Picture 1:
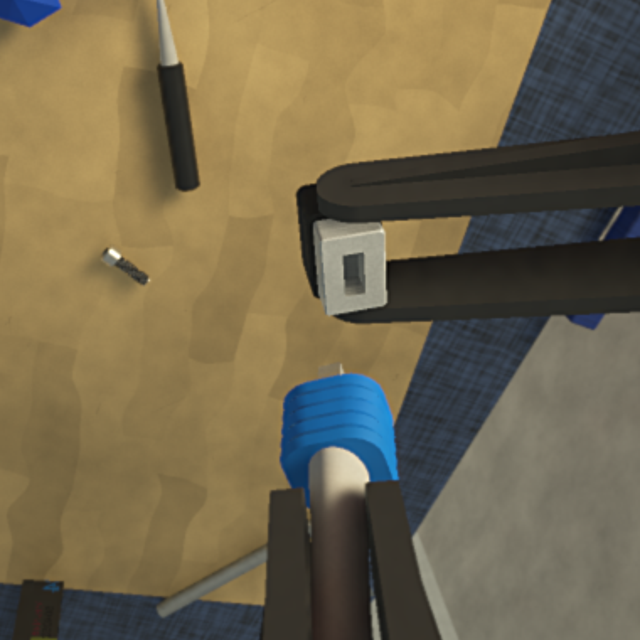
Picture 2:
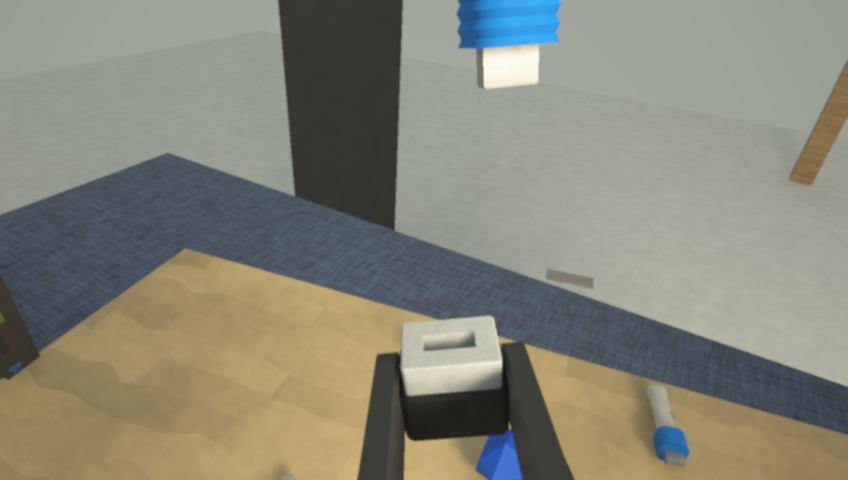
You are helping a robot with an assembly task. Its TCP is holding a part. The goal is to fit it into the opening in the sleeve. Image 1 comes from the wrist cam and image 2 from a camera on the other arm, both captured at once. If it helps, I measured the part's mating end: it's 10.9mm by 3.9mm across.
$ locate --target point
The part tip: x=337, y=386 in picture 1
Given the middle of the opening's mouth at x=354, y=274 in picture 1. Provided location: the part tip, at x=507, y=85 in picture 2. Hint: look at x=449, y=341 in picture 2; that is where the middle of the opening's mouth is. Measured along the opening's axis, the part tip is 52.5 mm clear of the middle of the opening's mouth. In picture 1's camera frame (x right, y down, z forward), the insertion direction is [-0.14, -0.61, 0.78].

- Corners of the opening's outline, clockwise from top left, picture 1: x=342, y=255, x=364, y=251, x=365, y=293, x=345, y=297
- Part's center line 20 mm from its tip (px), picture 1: x=339, y=471
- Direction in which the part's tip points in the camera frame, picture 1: [0.06, -0.61, 0.79]
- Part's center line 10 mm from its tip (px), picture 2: x=507, y=29
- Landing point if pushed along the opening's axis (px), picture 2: x=508, y=294
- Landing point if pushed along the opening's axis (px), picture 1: x=288, y=227
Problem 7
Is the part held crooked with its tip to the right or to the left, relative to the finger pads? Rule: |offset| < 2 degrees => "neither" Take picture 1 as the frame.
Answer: Right
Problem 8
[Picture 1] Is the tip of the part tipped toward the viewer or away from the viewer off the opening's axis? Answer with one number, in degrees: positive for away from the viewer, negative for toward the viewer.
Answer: 4.4
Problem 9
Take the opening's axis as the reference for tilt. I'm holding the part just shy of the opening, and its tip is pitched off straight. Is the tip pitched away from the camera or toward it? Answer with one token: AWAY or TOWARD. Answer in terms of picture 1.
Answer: AWAY
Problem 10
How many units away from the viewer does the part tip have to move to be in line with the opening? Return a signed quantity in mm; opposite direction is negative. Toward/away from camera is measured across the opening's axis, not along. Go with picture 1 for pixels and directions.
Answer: 18.7
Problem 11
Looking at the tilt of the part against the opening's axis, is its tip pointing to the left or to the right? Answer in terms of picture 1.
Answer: Right
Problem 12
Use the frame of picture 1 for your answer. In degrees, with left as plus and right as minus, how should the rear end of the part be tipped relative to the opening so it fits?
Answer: -10.8°
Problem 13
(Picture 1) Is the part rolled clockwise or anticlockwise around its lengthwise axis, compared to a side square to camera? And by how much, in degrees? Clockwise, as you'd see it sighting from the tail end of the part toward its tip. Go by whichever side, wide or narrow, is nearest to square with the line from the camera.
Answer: 16.0 degrees anticlockwise
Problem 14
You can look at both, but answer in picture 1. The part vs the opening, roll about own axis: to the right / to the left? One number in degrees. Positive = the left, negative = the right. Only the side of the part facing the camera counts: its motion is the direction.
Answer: 13.3
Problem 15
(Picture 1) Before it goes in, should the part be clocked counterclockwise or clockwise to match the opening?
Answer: clockwise
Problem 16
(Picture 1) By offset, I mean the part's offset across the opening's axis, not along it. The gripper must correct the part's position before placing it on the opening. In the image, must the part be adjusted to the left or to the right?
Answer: To the right
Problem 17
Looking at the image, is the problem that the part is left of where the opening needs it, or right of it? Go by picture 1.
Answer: It's left of it.
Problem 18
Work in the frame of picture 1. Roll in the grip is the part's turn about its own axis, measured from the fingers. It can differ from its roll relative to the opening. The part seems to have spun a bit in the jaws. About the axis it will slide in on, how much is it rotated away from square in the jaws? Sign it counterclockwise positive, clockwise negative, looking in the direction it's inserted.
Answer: 12.8°
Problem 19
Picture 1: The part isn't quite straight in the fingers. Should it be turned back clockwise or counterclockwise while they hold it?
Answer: It should be turned back clockwise, 12.8 degrees.
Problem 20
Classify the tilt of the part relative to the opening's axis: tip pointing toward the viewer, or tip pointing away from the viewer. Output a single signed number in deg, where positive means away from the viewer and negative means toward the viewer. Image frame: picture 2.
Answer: -11.7
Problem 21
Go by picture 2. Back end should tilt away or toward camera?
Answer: toward
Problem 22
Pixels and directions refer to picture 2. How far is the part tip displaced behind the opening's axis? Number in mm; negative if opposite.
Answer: 15.7
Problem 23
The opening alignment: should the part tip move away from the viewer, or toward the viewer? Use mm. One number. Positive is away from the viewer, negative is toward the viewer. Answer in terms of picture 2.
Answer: -15.7
